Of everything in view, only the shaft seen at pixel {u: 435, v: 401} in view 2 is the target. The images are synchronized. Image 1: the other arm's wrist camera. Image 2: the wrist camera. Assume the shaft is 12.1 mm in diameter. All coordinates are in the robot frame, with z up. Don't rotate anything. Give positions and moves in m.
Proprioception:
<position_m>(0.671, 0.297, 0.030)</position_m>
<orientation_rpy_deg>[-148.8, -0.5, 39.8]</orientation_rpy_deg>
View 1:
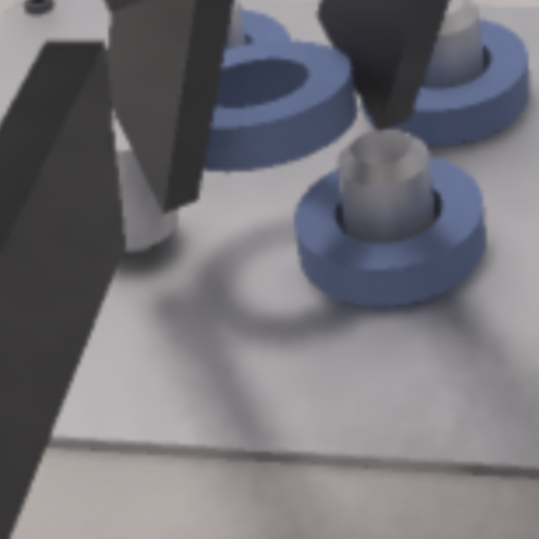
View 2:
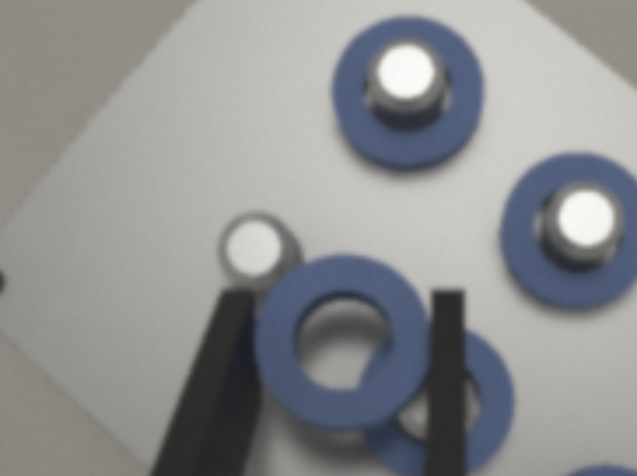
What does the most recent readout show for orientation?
[-148.8, -0.5, 39.8]

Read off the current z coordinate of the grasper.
0.030
